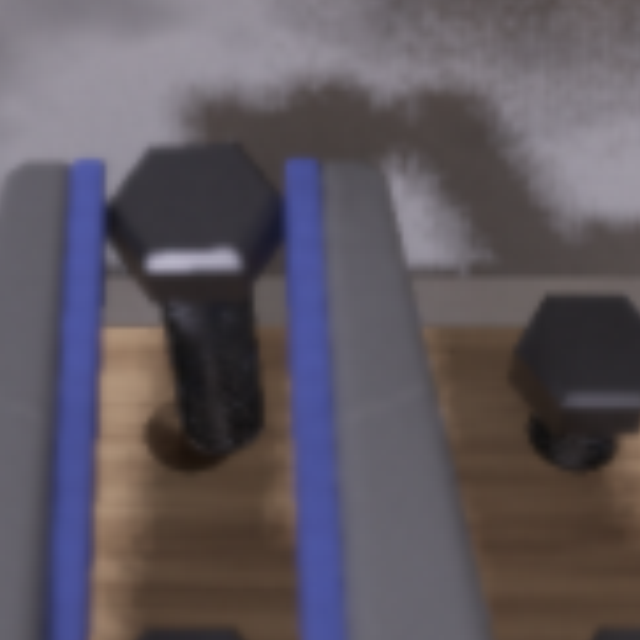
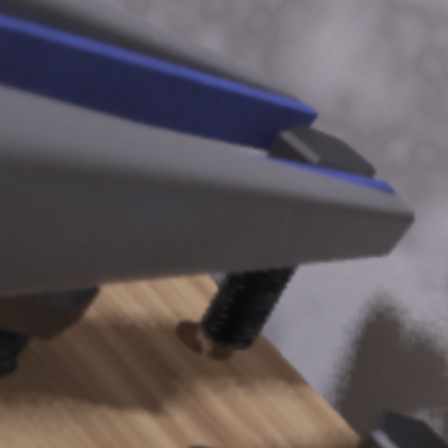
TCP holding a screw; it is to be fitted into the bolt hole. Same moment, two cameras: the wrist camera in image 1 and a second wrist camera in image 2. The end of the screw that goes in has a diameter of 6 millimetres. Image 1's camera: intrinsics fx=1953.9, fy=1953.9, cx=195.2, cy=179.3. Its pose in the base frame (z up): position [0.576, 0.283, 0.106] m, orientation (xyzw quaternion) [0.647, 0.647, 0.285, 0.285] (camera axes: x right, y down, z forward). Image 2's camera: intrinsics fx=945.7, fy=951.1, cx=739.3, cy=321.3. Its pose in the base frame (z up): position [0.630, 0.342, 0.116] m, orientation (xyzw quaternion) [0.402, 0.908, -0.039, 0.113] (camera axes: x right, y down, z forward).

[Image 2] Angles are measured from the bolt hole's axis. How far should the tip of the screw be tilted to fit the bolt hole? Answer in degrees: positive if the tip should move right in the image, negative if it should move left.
-6°
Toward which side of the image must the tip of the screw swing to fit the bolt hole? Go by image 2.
Left
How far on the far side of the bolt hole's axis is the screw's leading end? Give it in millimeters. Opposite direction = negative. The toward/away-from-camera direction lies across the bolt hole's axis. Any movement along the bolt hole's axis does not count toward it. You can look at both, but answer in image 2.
-2.0
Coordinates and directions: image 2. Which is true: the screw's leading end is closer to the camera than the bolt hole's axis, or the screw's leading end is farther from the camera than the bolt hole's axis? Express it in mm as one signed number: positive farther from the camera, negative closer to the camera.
-2.0
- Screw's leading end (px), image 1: (223,420)
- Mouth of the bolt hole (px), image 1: (191,433)
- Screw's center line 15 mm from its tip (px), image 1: (205,292)
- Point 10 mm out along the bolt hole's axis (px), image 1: (190,345)
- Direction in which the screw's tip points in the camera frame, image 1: [0.08, 0.63, 0.78]
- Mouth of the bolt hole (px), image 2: (205,340)
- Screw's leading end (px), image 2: (225,334)
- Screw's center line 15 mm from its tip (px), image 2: (289,223)
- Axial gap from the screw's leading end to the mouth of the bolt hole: 2.9 mm
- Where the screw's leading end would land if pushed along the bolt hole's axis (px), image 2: (210,354)
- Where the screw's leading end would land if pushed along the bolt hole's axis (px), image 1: (222,444)
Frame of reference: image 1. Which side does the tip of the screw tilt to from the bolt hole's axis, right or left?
Right
